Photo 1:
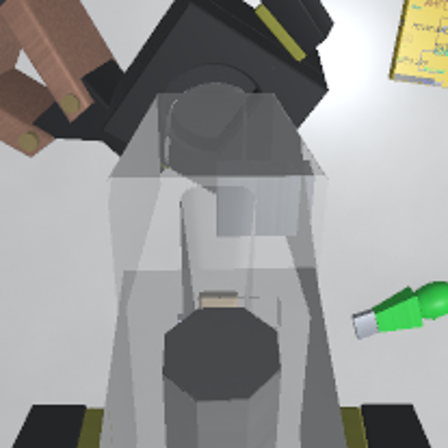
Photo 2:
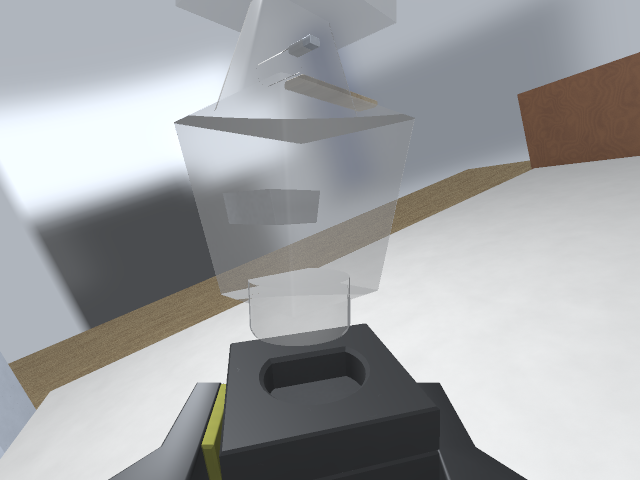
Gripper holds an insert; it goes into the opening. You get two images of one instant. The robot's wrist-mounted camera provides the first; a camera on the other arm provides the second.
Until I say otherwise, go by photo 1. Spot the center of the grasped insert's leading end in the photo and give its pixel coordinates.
(215, 122)

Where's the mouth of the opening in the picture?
(213, 111)

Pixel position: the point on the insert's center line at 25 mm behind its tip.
(216, 203)

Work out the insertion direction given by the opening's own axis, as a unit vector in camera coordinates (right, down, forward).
[-0.03, -0.42, 0.91]

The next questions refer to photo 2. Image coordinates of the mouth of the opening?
(314, 368)

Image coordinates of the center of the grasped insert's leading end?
(300, 327)

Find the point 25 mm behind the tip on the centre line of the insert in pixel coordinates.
(297, 195)

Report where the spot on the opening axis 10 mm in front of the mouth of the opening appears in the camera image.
(311, 322)

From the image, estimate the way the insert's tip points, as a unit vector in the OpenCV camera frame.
[0.02, 1.00, 0.09]

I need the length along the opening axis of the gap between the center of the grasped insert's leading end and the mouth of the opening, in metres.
0.010 m

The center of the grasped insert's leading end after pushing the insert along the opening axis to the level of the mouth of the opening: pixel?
(304, 372)

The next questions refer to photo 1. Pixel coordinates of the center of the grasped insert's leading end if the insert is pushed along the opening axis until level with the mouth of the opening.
(216, 101)

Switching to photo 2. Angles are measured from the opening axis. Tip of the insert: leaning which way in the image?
Left

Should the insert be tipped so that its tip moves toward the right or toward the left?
Its tip should move toward the right.

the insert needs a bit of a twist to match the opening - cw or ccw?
cw

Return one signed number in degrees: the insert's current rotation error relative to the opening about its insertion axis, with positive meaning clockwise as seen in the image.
-33

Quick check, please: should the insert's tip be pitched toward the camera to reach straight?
No

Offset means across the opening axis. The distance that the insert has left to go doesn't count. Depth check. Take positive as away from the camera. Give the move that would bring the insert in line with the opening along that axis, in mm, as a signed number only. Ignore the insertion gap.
+1

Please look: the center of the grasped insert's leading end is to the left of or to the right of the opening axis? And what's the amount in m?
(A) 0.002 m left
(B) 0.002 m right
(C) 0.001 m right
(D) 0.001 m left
A

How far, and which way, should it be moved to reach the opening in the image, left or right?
2 mm right

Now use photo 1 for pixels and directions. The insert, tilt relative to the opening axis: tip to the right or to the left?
left

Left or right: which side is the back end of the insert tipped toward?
Right

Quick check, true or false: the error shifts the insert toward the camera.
True
